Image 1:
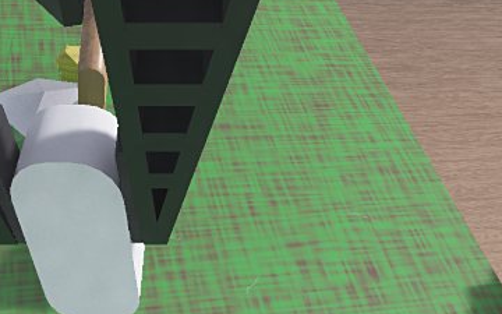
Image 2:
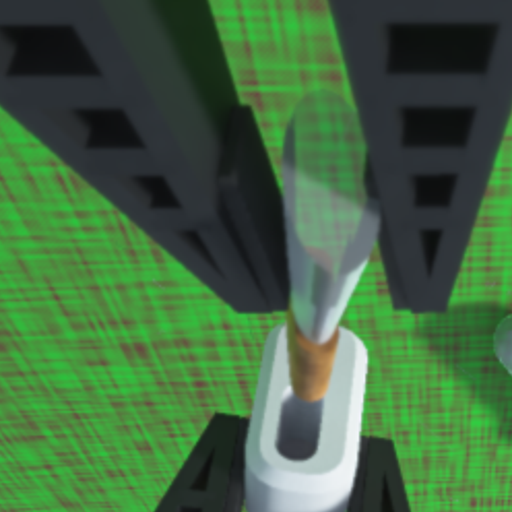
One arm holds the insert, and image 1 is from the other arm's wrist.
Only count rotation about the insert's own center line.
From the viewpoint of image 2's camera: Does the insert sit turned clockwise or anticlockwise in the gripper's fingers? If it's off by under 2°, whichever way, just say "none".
anticlockwise

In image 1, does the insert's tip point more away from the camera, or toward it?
toward

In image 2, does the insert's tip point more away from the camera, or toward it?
away

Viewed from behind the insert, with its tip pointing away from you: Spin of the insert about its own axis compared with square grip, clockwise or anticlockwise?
anticlockwise
